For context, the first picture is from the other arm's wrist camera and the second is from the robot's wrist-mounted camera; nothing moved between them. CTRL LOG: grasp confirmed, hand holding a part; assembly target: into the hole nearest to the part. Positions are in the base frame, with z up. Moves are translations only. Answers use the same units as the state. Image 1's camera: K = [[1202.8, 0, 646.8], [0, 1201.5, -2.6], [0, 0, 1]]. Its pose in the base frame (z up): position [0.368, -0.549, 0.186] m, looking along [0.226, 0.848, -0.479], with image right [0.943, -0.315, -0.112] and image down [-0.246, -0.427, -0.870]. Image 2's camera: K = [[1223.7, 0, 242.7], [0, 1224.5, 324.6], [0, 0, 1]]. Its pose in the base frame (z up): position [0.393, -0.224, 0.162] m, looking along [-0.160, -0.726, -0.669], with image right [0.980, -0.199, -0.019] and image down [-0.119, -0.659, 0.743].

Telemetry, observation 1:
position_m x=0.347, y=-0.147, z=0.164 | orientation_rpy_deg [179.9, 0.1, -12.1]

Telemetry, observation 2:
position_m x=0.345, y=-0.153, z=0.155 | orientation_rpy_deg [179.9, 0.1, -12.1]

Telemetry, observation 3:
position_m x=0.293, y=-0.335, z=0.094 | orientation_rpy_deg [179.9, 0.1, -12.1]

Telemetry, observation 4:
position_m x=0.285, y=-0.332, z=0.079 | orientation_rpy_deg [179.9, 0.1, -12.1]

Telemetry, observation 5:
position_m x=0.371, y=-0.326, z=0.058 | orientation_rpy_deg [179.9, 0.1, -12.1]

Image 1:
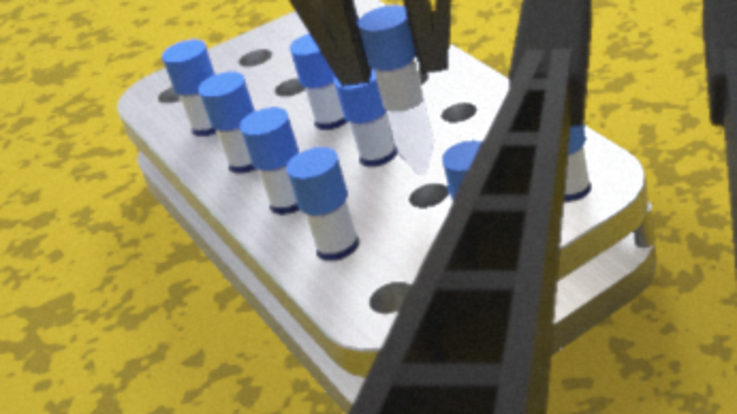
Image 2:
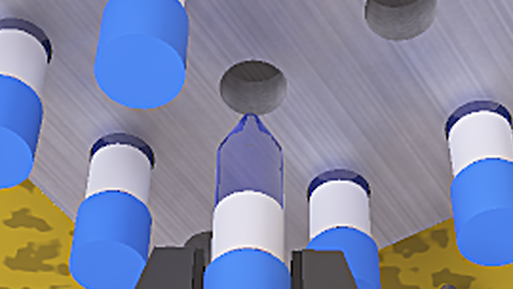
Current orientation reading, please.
[179.9, 0.1, -12.1]

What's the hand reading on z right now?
0.058

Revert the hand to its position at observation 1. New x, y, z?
x=0.347, y=-0.147, z=0.164

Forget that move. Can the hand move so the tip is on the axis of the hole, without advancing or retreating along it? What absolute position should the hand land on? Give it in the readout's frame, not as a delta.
x=0.371, y=-0.326, z=0.058
